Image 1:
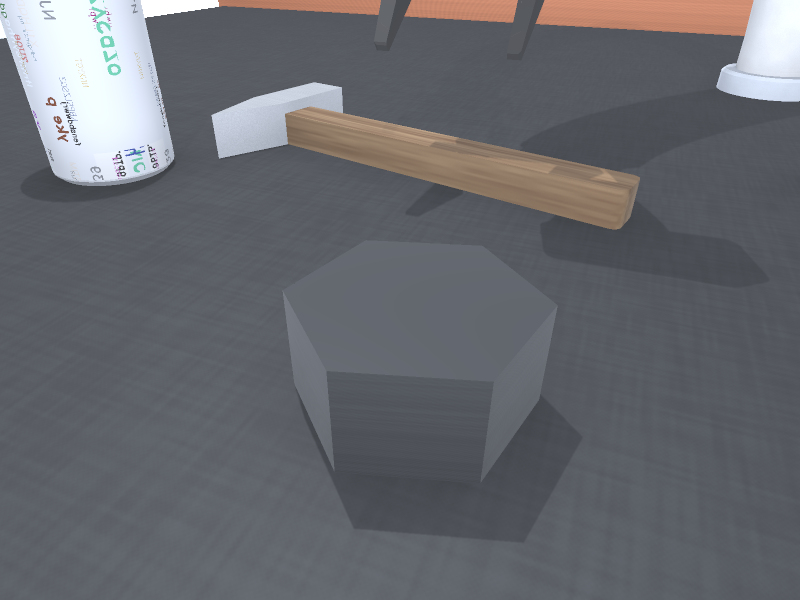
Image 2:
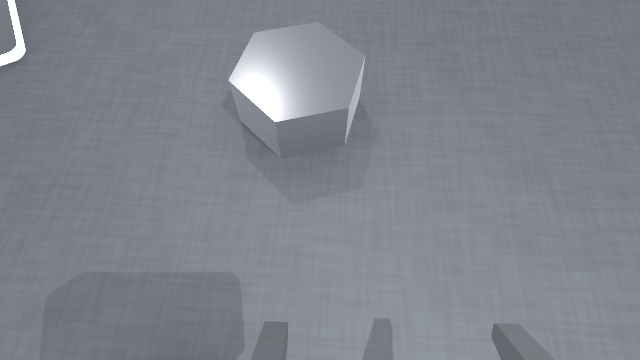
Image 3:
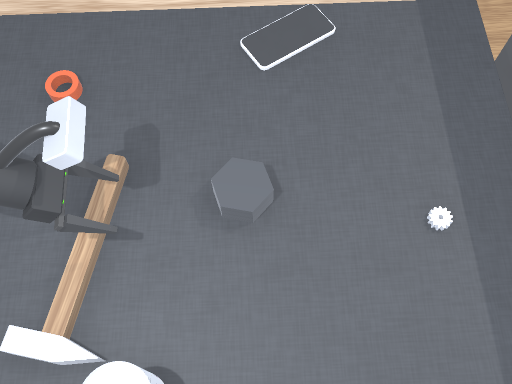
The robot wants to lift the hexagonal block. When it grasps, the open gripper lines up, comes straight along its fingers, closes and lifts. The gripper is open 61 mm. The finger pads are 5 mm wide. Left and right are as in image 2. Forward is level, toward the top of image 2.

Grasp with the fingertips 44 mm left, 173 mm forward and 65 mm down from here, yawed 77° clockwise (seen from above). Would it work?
No
